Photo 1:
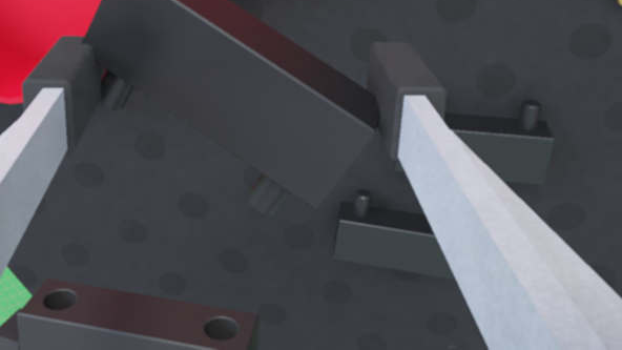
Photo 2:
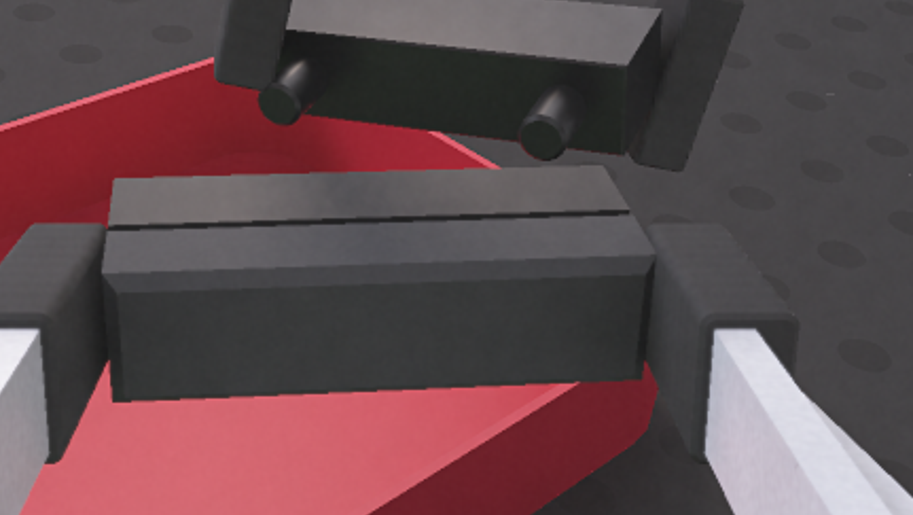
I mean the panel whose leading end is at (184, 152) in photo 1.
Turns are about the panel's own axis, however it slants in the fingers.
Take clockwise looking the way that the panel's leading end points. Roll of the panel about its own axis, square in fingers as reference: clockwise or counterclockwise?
clockwise
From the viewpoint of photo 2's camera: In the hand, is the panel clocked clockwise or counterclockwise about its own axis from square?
counterclockwise
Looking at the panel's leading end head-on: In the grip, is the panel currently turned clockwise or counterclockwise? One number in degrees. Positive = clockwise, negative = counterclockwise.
-20
